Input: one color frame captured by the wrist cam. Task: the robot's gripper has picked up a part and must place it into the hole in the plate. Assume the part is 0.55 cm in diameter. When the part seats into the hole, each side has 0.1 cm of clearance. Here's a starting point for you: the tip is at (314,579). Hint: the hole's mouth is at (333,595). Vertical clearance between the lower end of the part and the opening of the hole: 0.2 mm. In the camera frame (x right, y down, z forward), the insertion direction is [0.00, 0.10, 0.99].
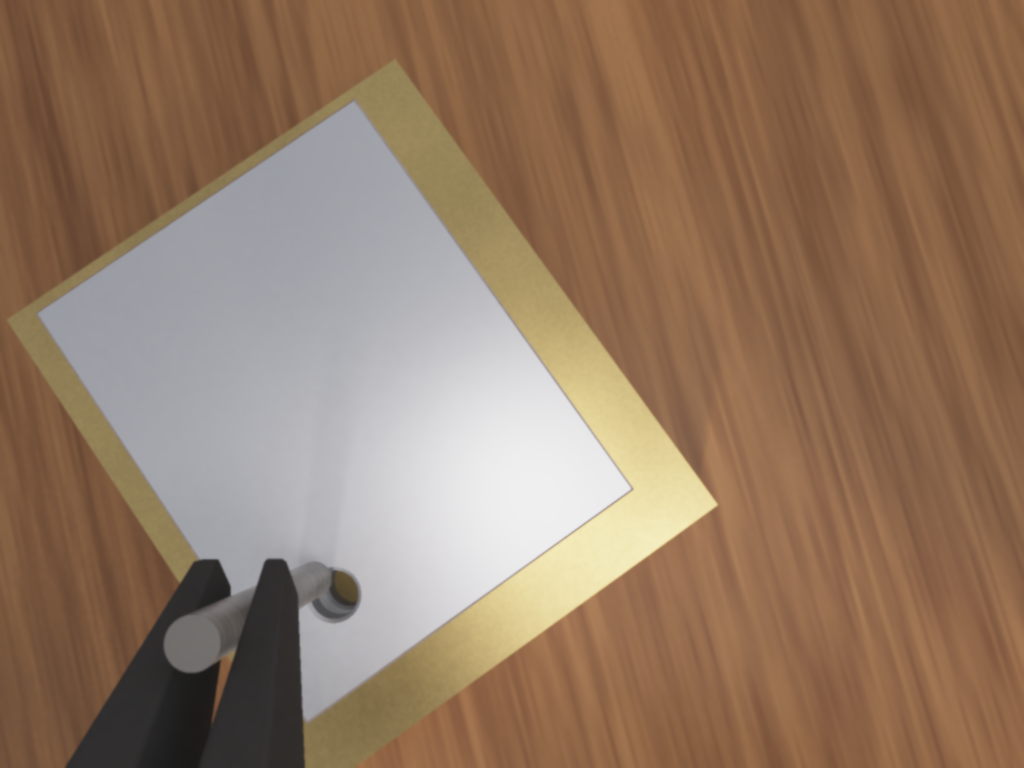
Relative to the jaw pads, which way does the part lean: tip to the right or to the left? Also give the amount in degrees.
0°
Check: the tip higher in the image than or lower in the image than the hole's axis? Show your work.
Tip at (314,579), hole at (333,595)
Gap along the axis ≈ 0.2 mm
Pushed straight in, it lands at (314,579)
Its miss has a component of 15.8 px toward the top of the picture
Scale that way ≈ 6.51 px/mm
Offset = 15.8 / 6.51 = 2.4 mm
So: higher
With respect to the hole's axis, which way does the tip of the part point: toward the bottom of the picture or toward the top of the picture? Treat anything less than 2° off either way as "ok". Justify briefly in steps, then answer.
Tip at (314,579)
50 mm back along its center line: (204,636)
If it were straight, that would be at (204,636)
The difference has a component of 0.0 px toward the top of the picture
At about 10.16 px/mm, that's 0.0 / 10.16 = 0.0 mm
Its tail end leans asin(0.0 / 50) = 0° that way
So: ok
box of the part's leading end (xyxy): [296, 561, 331, 597]
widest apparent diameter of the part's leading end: 36 px
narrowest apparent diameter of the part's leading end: 35 px
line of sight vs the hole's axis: 13°
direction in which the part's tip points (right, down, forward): [0.00, 0.10, 0.99]
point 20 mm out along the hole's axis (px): (304,614)
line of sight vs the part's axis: 14°
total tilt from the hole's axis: 0°
